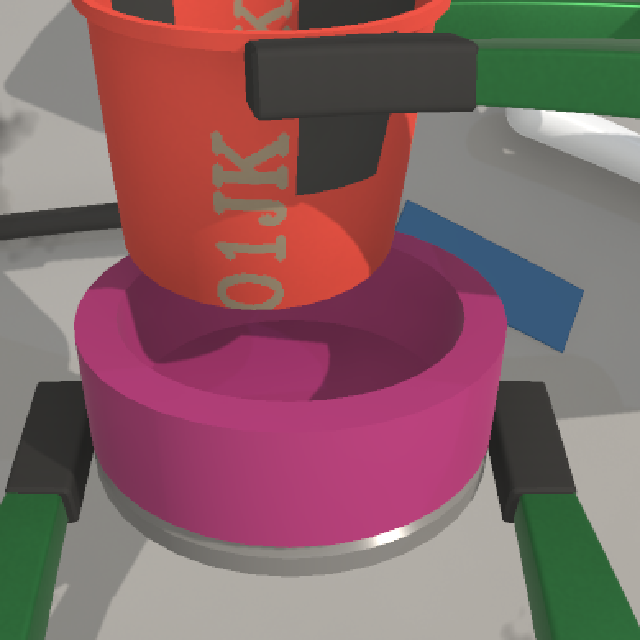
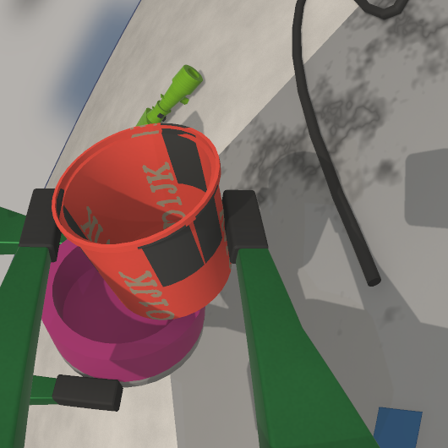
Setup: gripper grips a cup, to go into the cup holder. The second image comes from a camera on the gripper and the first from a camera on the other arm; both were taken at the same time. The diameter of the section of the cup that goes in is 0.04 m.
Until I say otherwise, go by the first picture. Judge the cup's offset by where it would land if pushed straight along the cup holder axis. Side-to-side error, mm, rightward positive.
-4.3 mm
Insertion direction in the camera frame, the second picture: [0.07, 0.68, 0.73]
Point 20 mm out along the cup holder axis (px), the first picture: (289, 159)
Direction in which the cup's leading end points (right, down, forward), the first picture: [-0.03, 0.63, 0.77]
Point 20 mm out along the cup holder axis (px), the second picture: (111, 243)

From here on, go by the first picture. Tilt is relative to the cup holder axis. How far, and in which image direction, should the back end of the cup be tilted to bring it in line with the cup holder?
2° to the left

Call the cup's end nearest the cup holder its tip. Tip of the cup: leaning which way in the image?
Left
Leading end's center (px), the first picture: (258, 220)
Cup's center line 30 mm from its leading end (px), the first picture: (260, 34)
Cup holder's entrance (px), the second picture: (119, 282)
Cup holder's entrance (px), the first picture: (290, 301)

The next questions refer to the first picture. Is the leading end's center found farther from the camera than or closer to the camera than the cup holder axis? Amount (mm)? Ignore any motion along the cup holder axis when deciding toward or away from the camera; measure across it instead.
Farther, 17.1 mm

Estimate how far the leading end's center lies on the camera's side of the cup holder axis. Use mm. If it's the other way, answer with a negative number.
-17.1
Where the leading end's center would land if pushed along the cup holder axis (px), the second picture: (171, 274)
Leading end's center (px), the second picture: (171, 266)
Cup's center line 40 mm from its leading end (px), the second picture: (132, 177)

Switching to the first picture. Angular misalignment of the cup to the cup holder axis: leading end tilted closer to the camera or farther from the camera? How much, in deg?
Farther, 13 deg

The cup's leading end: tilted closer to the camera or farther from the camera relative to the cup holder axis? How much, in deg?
Farther, 13 deg
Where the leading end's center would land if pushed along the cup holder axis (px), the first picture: (259, 248)

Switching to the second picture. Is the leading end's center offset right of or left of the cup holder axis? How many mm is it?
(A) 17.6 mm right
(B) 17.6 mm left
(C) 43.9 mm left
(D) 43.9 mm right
A
